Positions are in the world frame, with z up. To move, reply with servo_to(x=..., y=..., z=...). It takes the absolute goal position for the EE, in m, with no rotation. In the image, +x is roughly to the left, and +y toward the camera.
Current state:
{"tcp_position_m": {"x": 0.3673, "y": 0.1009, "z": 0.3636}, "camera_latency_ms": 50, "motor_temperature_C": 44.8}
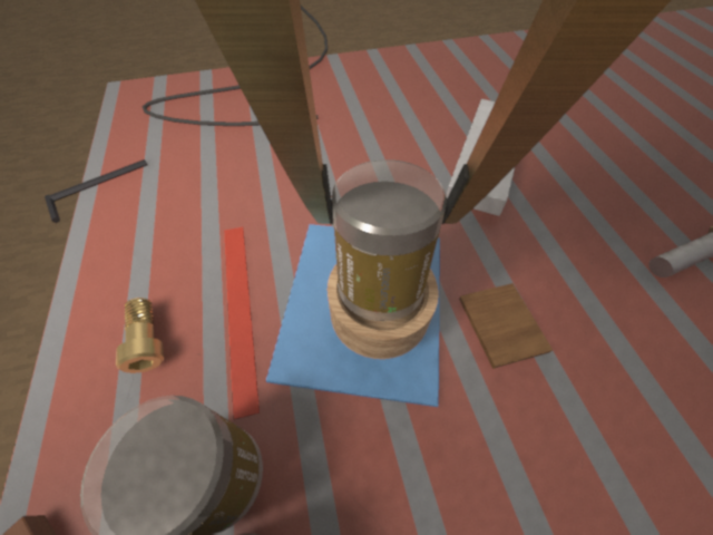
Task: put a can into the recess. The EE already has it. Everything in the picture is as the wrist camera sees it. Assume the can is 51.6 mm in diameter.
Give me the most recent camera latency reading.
50 ms
